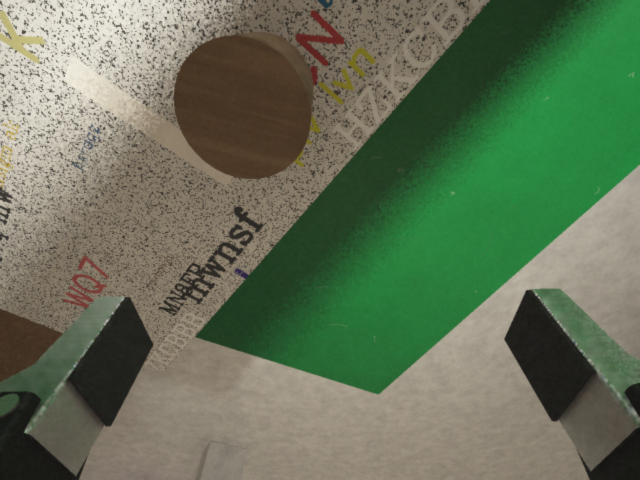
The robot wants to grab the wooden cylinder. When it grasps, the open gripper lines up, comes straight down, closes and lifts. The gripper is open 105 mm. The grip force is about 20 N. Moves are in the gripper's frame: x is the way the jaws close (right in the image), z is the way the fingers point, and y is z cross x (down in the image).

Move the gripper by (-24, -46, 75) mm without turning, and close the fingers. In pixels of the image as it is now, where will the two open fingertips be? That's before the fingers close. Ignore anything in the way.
(130, 100) and (393, 92)

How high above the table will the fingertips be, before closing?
43 mm

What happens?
It's held firmly, and lifts cleanly.
